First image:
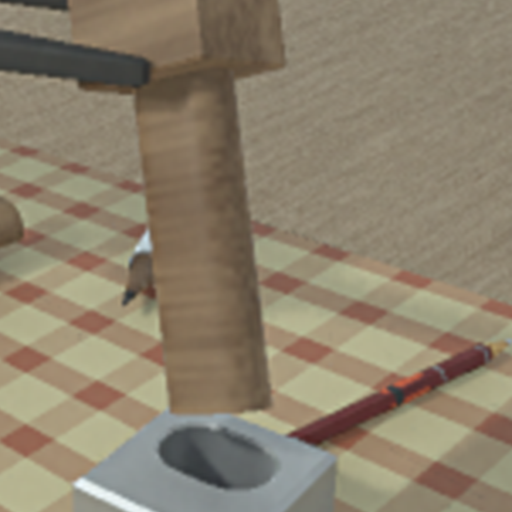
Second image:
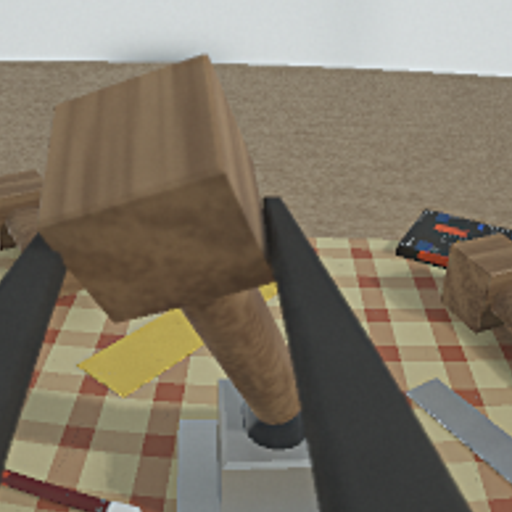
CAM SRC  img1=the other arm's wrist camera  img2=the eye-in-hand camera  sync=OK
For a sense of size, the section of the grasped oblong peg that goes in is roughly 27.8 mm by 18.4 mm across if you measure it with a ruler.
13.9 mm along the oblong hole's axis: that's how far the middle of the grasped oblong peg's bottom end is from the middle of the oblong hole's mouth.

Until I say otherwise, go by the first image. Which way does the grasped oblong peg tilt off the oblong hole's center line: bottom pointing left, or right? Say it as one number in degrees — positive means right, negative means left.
+8

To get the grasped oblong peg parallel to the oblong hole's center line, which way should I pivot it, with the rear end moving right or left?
right

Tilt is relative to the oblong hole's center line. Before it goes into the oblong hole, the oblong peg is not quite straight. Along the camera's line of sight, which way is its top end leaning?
Away from the camera

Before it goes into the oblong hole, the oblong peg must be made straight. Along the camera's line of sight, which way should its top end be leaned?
Toward the camera
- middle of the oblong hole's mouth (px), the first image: (216, 454)
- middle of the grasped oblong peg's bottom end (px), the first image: (220, 409)
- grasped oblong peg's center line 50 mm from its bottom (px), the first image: (198, 220)
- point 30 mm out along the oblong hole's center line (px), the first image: (219, 359)
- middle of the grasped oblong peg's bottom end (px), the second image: (275, 388)
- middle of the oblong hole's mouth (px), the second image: (275, 416)
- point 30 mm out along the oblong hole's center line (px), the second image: (282, 352)
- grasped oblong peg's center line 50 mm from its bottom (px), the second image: (233, 318)
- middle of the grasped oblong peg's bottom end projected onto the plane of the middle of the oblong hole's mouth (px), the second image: (272, 416)
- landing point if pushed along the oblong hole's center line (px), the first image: (219, 453)

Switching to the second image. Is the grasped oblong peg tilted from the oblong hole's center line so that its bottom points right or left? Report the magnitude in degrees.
right, 16°

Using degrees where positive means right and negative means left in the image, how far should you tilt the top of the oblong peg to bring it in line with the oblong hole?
16°
